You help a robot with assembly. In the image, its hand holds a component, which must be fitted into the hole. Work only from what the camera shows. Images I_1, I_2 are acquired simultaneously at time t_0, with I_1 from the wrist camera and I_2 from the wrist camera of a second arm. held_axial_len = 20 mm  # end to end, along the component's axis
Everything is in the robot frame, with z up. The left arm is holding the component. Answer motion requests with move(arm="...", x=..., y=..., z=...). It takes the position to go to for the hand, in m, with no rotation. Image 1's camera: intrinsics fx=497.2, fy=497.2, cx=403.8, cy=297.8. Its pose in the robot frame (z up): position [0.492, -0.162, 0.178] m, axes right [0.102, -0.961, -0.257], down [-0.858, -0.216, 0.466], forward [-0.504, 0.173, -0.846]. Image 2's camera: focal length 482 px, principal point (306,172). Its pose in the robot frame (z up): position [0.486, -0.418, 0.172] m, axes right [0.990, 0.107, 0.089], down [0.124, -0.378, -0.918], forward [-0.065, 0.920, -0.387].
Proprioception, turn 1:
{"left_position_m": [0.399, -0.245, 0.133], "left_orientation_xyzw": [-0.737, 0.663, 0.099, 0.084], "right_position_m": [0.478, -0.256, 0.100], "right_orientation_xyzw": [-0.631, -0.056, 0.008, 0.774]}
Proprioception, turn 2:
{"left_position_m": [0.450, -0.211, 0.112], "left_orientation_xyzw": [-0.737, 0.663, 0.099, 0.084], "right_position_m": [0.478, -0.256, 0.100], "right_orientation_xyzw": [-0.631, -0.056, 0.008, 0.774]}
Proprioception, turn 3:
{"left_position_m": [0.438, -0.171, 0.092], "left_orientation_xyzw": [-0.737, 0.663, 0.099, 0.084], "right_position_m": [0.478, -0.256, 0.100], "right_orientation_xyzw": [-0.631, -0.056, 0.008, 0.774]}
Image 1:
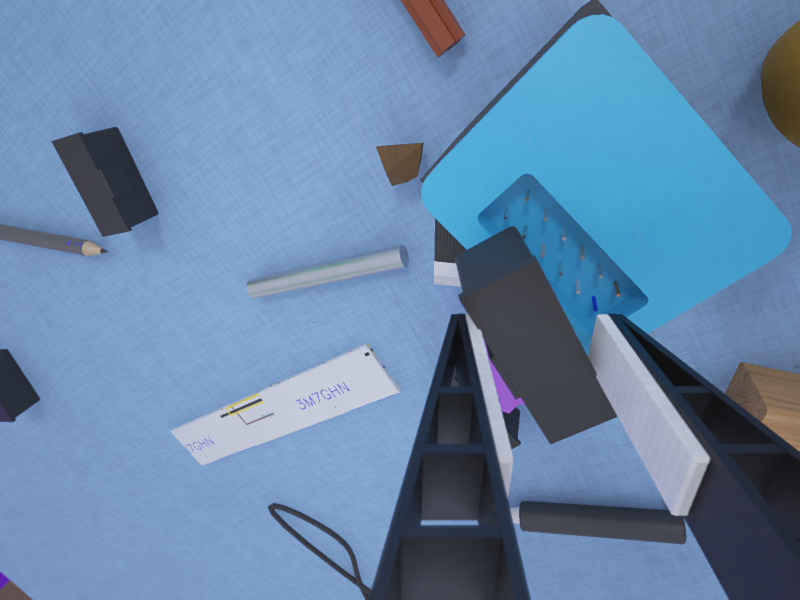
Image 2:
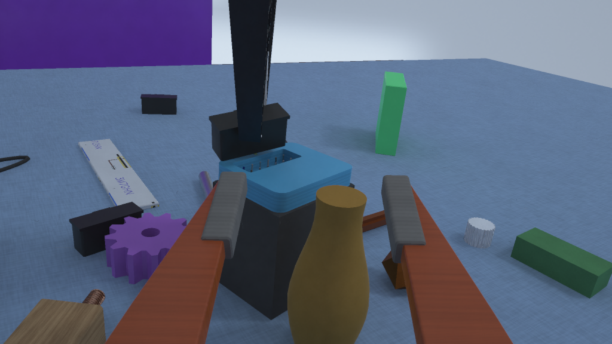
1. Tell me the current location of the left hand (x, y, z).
[0.438, -0.171, 0.092]
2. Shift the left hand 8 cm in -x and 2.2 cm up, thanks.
move(arm="left", x=0.358, y=-0.171, z=0.114)
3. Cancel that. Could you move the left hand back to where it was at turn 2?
move(arm="left", x=0.450, y=-0.211, z=0.112)
